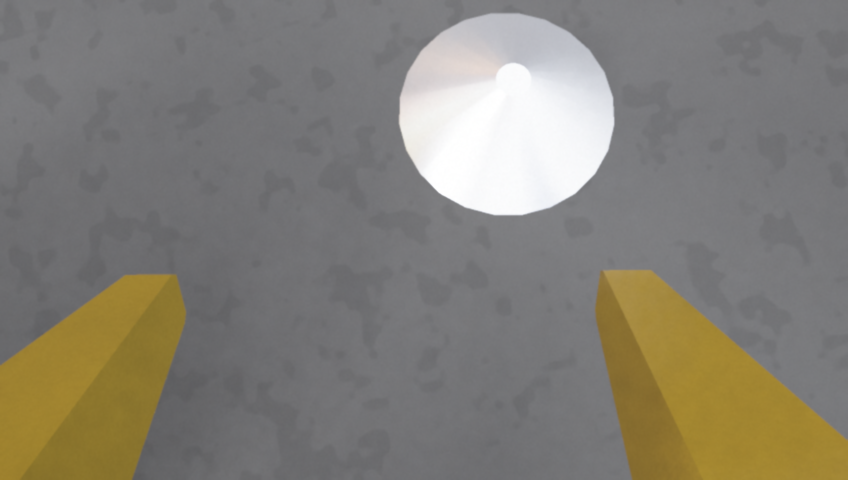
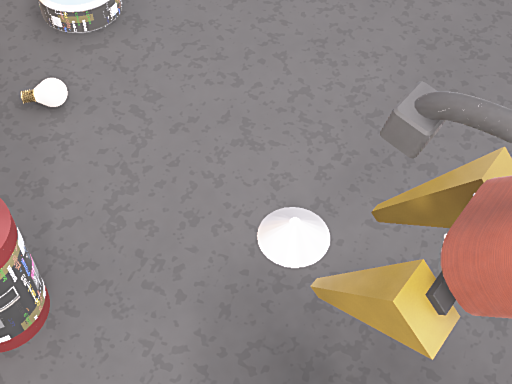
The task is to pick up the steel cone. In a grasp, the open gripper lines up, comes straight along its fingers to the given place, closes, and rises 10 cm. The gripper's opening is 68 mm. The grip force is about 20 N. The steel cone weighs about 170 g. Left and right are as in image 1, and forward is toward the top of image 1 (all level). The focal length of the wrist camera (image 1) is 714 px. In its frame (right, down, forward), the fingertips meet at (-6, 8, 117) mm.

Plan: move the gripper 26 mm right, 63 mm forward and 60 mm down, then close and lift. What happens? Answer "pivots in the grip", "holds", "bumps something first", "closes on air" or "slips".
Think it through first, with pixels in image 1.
Open fingertips: (378, 85) and (638, 81)
Their height above the table: 11 mm
Way in: clear.
The fingers overlap it by 13 mm from their tips.
They meet a corner or a slope.
That's too steep for friction to hold.
Answer: slips
